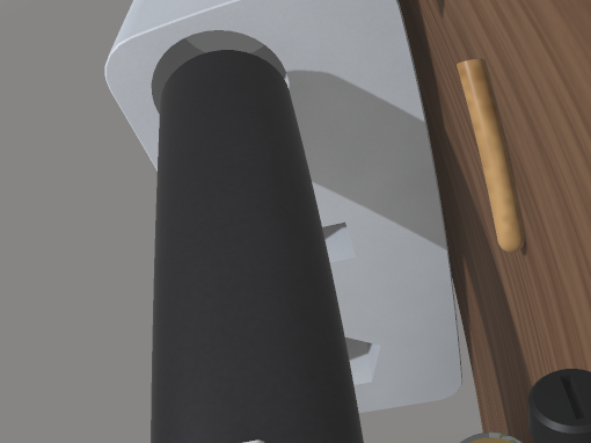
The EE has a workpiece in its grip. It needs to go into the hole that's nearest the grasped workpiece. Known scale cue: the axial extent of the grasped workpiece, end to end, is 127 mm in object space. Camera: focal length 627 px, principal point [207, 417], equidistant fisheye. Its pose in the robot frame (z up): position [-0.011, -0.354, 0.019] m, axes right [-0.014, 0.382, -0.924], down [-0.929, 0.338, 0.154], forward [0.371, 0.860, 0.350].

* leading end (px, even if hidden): [225, 101]
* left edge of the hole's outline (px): [151, 87]
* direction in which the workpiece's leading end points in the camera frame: [-0.03, -0.87, 0.49]
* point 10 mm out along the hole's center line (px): [218, 110]
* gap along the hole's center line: 7.6 mm
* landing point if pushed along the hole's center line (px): [226, 87]
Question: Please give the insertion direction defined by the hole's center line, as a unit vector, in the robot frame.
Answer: [0.98, 0.19, 0.00]
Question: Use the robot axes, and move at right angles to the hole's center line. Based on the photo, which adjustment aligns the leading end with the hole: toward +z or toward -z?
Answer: +z
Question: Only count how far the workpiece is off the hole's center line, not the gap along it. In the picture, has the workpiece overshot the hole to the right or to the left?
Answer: It has overshot to the right.
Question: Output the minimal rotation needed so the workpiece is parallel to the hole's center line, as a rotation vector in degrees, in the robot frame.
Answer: [-1, 4, 4]
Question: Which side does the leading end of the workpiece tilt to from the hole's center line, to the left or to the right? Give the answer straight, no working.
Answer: left
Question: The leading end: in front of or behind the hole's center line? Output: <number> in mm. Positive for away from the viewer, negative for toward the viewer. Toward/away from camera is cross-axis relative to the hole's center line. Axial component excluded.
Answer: -1.2
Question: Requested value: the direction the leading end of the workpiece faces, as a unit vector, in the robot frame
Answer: [0.99, 0.12, 0.07]
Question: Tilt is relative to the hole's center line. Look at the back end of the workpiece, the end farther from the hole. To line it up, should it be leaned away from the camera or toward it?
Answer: Toward it
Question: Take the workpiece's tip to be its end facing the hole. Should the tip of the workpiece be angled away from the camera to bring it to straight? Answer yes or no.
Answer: yes
